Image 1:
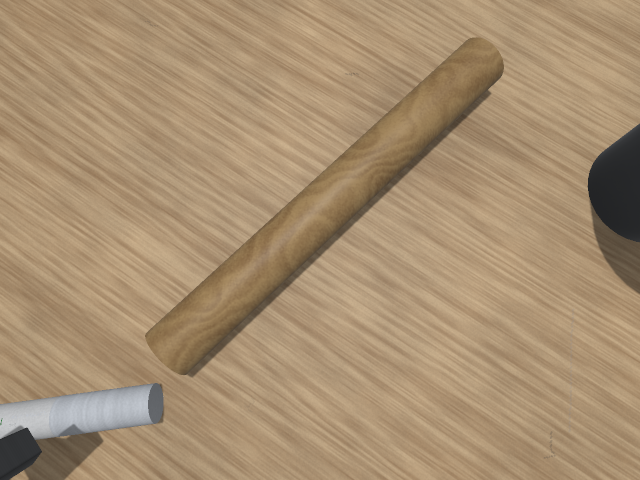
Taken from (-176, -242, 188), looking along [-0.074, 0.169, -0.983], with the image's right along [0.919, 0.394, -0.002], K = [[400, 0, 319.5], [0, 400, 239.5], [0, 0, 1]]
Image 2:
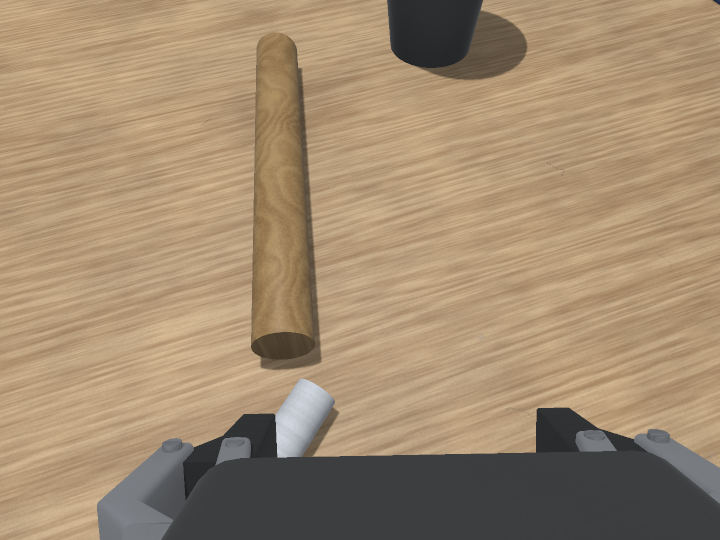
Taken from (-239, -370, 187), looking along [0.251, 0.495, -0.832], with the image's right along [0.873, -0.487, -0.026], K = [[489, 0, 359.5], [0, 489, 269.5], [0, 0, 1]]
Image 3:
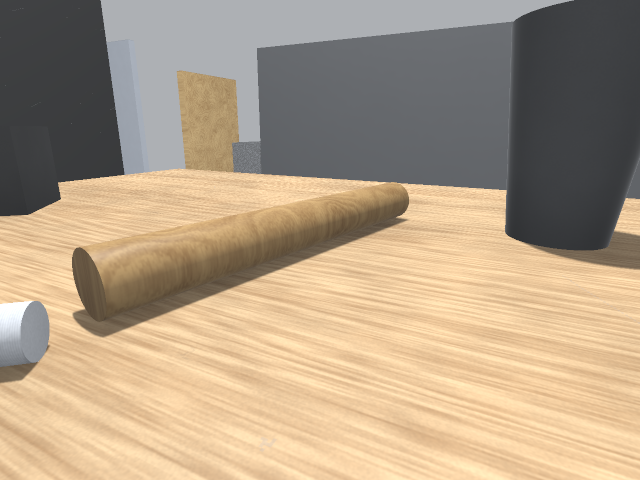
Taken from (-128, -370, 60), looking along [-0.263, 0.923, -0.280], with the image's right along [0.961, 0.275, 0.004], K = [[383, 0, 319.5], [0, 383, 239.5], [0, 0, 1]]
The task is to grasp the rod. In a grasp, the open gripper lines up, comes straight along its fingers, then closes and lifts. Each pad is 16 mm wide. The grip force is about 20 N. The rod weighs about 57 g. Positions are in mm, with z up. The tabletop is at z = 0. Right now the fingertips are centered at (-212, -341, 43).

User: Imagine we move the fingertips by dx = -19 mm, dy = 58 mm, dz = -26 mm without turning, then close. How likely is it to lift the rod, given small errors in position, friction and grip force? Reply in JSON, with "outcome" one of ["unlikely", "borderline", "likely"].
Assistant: {"outcome": "borderline"}

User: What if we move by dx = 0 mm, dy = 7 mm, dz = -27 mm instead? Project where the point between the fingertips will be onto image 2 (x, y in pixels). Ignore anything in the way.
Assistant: (390, 440)

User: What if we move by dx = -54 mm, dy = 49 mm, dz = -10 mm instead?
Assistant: (185, 394)

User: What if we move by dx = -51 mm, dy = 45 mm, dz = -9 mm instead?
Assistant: (196, 400)

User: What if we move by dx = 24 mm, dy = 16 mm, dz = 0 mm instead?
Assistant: (443, 353)
